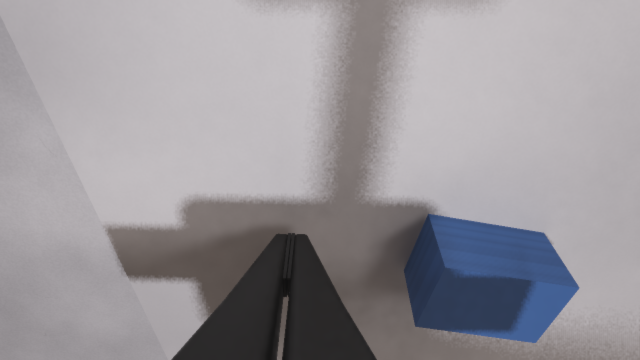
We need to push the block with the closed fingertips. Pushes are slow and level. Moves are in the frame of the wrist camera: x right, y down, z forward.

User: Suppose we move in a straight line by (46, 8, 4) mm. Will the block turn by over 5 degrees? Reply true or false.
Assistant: false
